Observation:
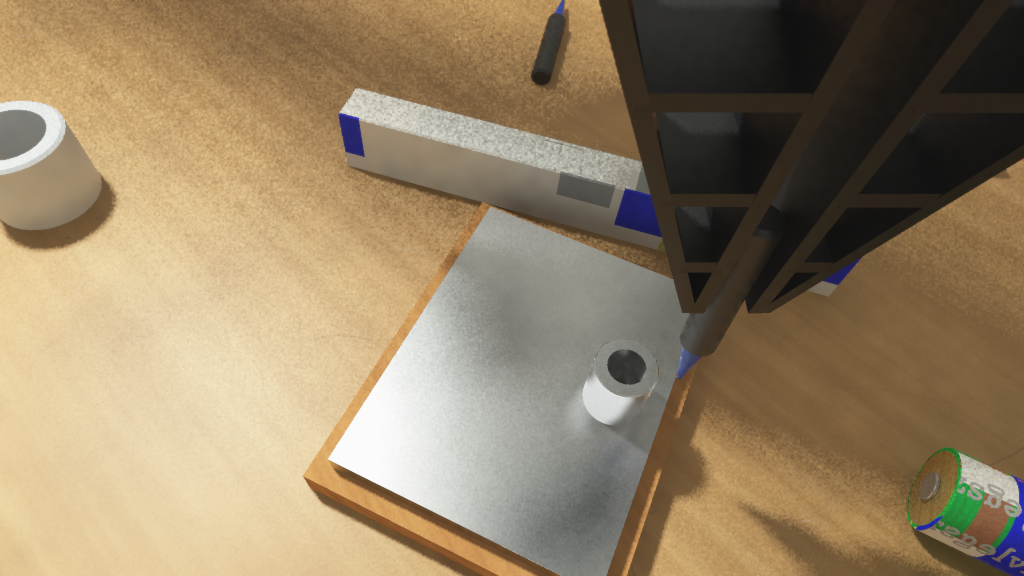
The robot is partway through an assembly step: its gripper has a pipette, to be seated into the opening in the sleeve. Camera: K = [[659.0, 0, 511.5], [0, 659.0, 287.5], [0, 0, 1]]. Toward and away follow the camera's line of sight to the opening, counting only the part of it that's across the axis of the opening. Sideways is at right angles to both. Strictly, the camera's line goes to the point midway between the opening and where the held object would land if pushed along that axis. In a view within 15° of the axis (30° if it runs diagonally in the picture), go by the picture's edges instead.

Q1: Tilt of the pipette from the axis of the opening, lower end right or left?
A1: right
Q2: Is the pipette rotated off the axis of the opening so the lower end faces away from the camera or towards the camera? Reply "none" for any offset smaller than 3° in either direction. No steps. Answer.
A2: none
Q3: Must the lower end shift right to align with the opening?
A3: no
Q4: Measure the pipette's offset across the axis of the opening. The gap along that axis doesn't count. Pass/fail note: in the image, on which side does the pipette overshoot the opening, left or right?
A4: Right
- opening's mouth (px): (626, 366)
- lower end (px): (679, 377)
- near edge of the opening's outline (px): (618, 381)
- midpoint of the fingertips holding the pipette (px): (722, 294)
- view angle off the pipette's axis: 32.1°
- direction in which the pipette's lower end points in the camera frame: [-0.04, 0.58, 0.81]
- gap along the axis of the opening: 7.5 mm
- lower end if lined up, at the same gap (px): (632, 353)
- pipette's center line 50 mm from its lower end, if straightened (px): (749, 265)
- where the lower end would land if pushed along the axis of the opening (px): (671, 389)
